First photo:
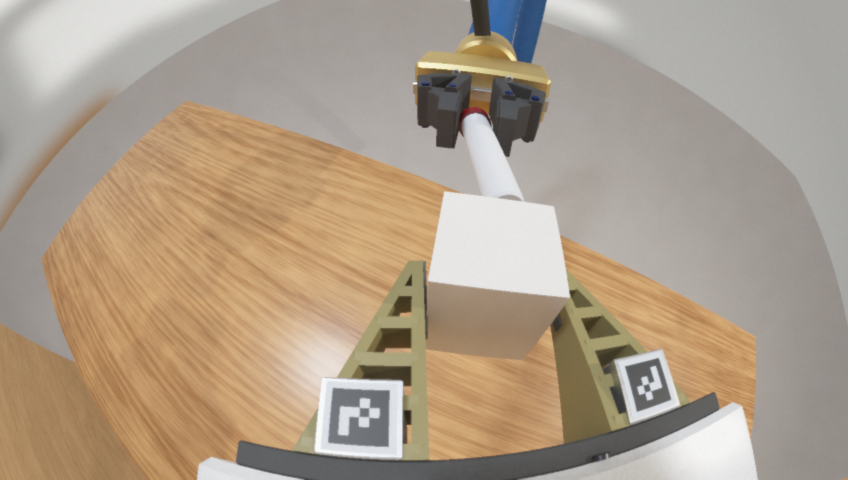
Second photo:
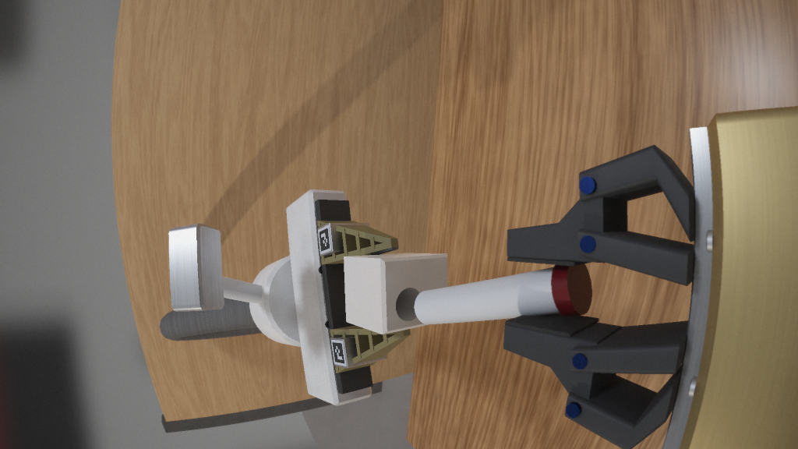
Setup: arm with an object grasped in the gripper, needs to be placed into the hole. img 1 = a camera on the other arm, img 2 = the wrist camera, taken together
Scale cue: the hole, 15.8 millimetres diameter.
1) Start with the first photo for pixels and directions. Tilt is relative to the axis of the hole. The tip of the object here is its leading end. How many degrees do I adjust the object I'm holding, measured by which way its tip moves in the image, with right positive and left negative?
-11°
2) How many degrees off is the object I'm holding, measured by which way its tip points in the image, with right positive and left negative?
11°
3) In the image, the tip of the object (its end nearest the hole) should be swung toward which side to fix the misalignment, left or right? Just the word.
left
